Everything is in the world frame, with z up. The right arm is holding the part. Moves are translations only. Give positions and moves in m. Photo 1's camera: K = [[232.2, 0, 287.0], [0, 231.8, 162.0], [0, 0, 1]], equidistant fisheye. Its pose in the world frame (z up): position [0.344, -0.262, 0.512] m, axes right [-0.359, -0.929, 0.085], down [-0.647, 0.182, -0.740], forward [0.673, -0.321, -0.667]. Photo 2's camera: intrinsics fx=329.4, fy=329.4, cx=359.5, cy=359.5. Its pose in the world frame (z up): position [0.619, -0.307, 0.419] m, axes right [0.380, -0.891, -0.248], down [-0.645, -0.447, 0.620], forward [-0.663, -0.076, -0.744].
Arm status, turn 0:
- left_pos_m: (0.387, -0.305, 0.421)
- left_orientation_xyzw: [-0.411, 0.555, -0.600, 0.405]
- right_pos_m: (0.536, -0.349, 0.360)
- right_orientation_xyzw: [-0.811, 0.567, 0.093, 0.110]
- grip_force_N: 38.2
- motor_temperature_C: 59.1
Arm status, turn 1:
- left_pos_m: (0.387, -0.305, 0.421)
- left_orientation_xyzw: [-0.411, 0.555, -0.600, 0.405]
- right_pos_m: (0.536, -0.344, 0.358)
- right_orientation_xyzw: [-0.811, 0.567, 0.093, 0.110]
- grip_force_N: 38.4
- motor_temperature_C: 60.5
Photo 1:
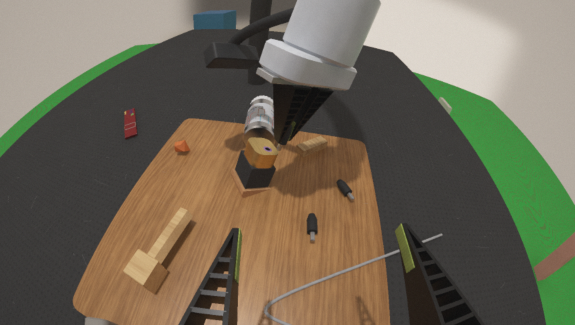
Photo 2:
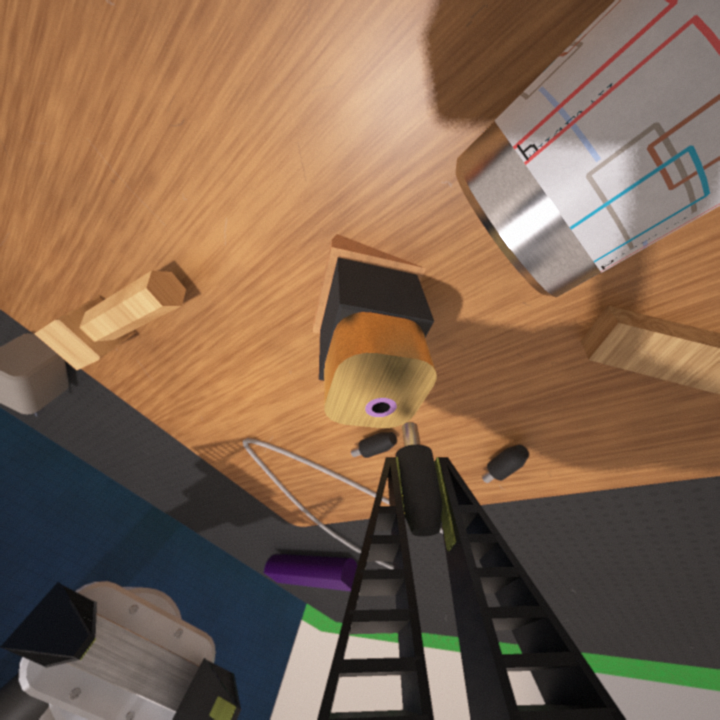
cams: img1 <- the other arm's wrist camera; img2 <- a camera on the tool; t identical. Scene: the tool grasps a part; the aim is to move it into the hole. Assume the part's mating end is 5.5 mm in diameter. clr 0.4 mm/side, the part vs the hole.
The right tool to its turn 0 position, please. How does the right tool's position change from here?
(0.000, -0.005, 0.002)
